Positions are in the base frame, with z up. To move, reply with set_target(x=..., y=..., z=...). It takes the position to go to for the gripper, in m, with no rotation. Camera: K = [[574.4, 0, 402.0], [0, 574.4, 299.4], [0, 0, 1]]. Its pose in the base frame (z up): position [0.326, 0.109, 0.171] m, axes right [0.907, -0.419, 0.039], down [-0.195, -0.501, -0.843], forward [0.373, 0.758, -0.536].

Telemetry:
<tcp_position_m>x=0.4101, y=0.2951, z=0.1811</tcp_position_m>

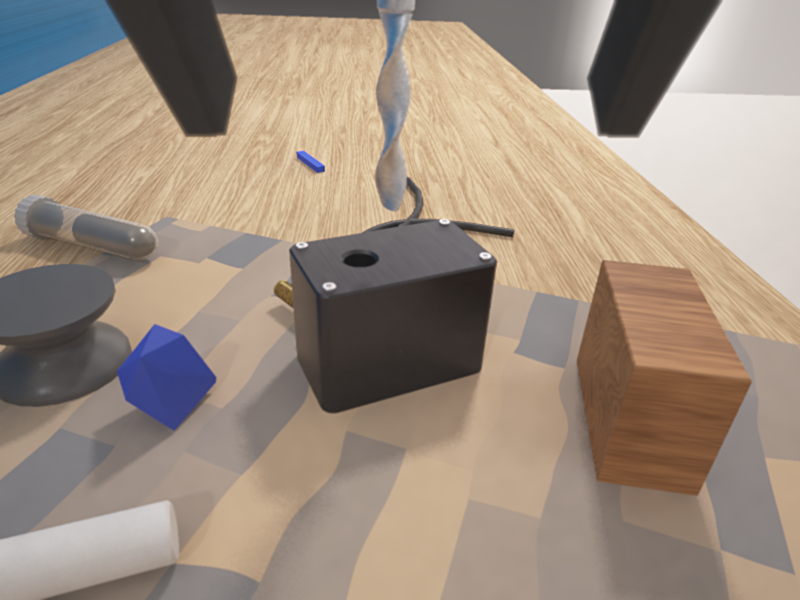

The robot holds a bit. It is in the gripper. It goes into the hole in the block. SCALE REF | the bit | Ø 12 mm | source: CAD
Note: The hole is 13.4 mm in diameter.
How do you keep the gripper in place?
set_target(x=0.4101, y=0.2951, z=0.1811)

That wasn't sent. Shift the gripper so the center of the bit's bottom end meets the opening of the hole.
set_target(x=0.4015, y=0.3045, z=0.1552)
